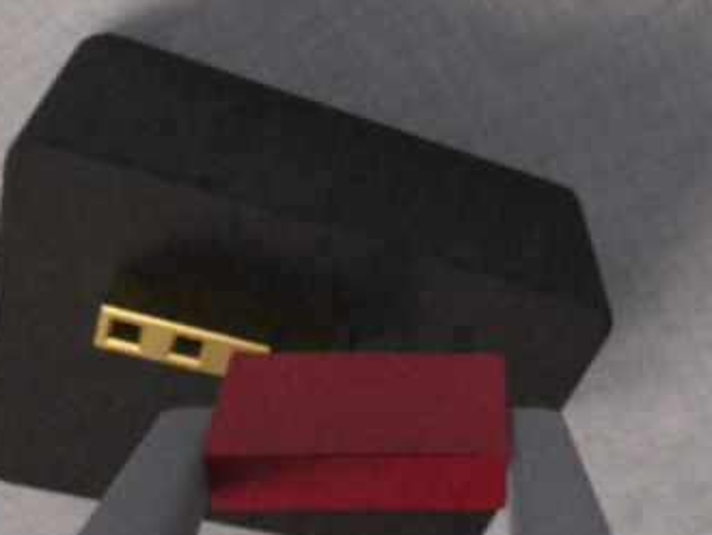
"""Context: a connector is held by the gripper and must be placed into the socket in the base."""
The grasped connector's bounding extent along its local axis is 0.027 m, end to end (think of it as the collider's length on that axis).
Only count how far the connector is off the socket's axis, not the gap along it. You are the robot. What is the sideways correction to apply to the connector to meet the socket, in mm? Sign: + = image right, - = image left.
-20 mm
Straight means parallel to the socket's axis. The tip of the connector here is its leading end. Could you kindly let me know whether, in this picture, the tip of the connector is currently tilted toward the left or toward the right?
The tip is tilted toward the right.
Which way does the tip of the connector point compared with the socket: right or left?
Right
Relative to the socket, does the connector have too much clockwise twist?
No.
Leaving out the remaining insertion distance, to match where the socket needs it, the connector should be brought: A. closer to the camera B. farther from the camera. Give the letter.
B
